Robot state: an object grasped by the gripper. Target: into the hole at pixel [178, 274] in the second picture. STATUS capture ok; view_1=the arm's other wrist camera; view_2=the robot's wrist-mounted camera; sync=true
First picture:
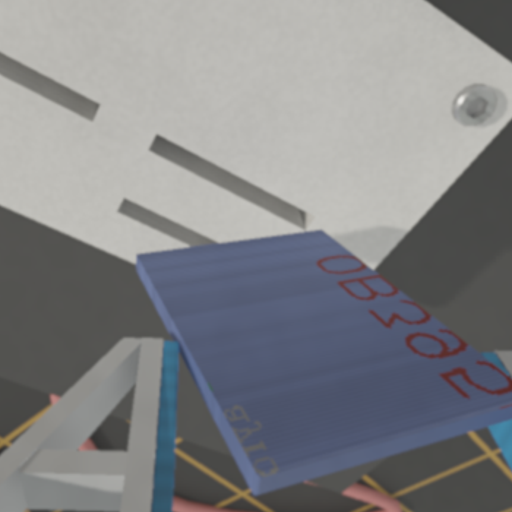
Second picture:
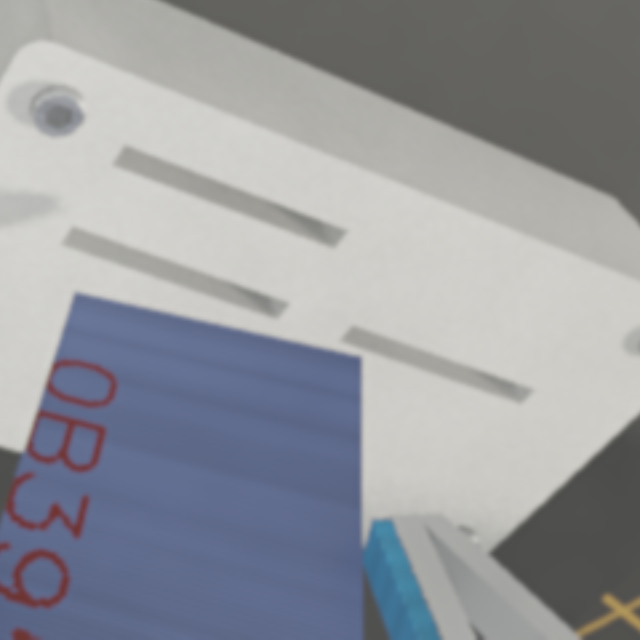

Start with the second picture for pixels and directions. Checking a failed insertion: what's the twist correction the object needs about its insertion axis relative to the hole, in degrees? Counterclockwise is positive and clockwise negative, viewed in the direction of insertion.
-25.9°
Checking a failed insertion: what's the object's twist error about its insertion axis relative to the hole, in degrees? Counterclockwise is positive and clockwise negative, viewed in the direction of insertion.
25.9°
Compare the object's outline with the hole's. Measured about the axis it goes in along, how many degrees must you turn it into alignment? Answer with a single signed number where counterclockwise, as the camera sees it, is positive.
-25.9 degrees
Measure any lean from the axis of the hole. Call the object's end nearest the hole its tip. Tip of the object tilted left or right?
Right
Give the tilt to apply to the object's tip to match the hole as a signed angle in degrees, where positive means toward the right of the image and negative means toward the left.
-20.1°
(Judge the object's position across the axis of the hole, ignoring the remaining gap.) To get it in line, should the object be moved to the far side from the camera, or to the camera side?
To the far side from the camera, 3 mm.
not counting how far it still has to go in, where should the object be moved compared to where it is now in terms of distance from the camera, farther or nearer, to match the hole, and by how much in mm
farther, 3 mm
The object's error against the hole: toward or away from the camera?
Toward
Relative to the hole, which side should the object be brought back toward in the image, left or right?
Left
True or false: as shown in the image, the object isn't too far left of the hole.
True
